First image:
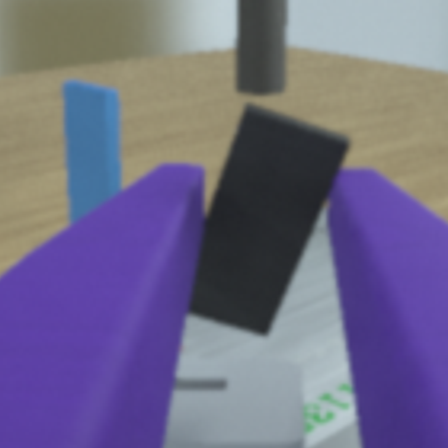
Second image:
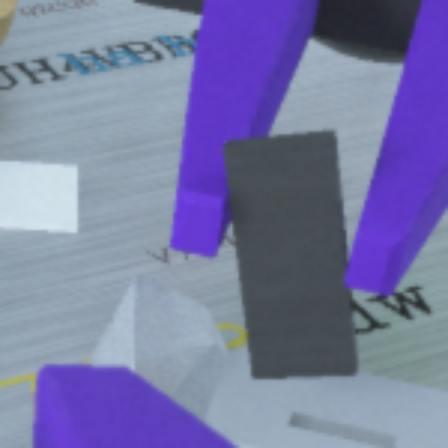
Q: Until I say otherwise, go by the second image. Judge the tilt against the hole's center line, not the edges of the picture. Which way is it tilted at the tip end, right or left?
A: right

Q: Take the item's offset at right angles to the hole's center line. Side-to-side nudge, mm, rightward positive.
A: 7.8 mm

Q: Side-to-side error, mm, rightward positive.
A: -7.8 mm

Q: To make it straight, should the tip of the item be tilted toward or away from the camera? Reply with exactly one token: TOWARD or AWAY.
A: AWAY

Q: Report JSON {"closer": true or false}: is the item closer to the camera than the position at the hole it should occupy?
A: {"closer": true}

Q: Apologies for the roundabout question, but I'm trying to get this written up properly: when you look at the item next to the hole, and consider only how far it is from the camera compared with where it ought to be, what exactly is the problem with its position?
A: It's too close to the camera
